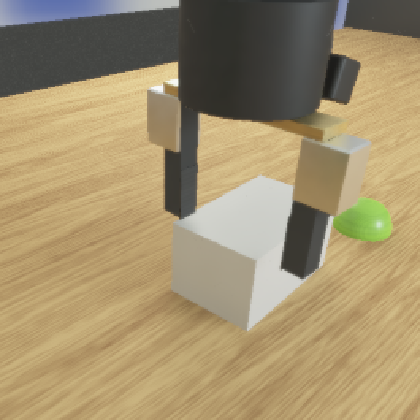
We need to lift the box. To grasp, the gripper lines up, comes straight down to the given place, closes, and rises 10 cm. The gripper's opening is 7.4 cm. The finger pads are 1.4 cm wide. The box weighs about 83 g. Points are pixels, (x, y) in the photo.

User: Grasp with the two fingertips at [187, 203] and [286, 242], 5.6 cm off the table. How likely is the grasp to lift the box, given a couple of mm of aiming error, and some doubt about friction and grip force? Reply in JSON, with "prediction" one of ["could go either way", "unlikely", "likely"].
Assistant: {"prediction": "unlikely"}
